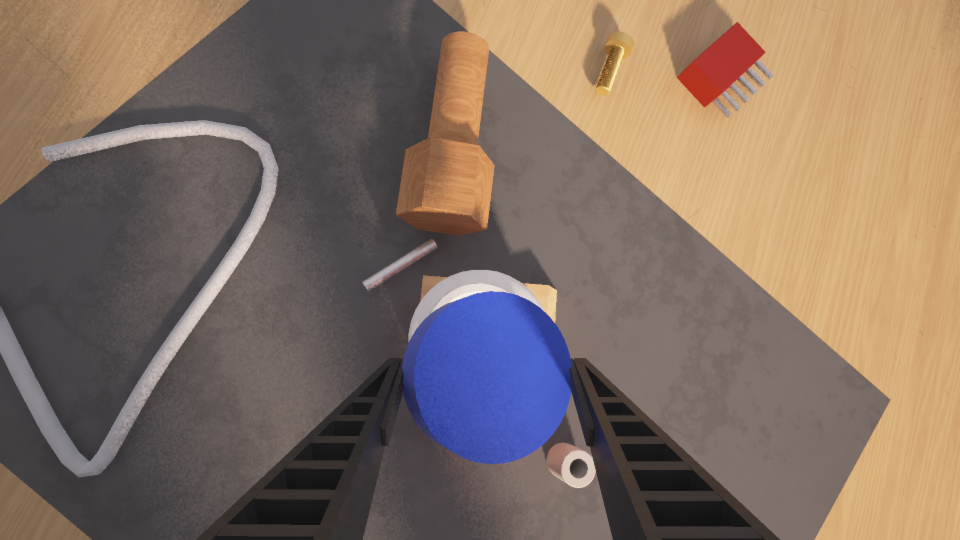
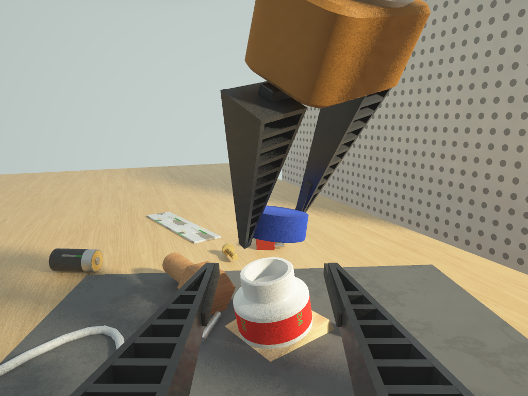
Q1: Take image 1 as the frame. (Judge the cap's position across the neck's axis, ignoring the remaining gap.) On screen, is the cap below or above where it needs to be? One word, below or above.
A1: below
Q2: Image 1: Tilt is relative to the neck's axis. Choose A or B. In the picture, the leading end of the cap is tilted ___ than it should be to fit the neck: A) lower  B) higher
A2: B
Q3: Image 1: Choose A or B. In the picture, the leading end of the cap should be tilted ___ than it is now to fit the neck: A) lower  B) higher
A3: A
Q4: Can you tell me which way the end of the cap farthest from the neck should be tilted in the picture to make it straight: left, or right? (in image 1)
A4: Left
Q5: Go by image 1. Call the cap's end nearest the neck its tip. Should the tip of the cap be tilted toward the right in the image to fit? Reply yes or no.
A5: yes
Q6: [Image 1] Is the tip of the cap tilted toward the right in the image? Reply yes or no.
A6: no
